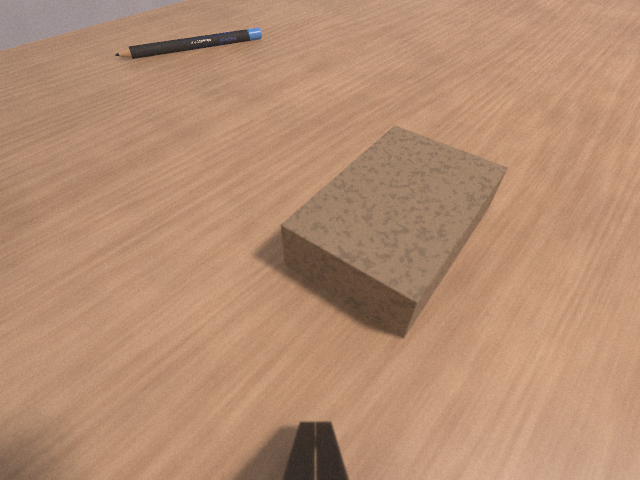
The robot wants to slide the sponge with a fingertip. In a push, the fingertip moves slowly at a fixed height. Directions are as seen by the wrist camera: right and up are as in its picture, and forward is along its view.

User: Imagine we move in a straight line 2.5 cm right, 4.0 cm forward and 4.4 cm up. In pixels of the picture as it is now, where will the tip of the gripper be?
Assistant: (376, 277)

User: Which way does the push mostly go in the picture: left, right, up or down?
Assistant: up

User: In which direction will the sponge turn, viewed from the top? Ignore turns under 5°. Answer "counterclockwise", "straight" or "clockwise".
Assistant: straight

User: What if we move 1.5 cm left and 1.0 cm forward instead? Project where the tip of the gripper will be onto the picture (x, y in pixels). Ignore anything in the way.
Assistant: (271, 413)

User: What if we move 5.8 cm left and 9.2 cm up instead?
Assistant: (134, 139)

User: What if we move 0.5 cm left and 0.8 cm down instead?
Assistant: (299, 453)

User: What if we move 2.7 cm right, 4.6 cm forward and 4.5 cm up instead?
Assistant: (376, 273)
